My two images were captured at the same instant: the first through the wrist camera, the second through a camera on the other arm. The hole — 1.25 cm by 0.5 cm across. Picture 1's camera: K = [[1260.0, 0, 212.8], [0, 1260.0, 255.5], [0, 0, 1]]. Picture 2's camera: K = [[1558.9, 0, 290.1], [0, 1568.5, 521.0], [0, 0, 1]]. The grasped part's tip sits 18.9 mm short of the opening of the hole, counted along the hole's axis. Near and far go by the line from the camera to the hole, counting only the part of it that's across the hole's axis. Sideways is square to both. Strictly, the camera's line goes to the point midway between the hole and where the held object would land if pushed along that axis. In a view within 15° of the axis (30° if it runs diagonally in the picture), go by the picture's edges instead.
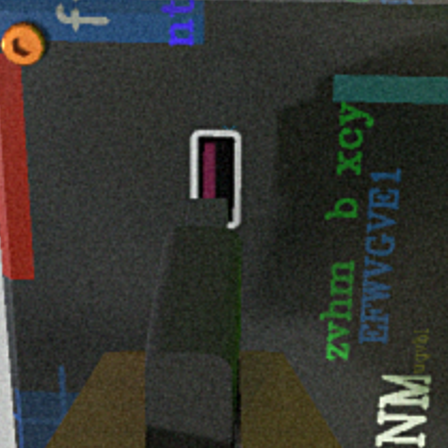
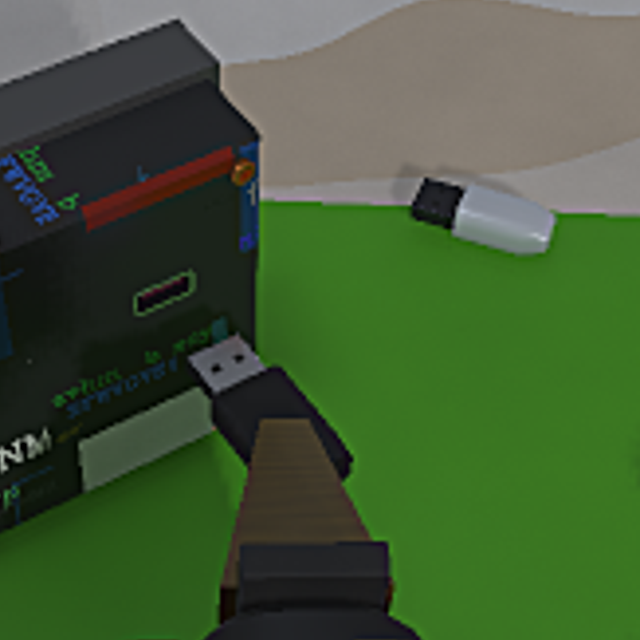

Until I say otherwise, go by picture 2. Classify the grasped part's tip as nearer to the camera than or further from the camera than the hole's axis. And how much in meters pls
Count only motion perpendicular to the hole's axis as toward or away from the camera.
0.000 m

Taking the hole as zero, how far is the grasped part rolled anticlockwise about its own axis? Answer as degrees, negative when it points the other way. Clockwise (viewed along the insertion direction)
0

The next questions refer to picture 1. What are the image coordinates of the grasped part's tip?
(208, 243)

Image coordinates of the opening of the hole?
(215, 180)

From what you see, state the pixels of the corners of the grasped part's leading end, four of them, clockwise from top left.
(189, 196), (228, 197), (226, 288), (189, 287)

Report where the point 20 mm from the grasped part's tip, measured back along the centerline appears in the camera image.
(199, 328)

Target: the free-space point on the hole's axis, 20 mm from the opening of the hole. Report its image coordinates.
(208, 247)

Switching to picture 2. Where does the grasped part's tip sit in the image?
(212, 352)

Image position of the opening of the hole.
(164, 293)

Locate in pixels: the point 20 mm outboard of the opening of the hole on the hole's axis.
(215, 356)

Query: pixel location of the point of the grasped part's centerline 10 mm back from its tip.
(239, 385)

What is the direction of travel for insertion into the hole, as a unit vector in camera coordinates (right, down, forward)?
[-0.55, -0.69, 0.48]

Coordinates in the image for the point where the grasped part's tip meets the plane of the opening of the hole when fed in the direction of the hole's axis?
(164, 293)

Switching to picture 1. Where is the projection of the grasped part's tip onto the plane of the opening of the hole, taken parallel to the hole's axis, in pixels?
(215, 180)

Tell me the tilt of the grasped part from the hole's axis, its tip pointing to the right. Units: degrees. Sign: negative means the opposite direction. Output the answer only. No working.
0
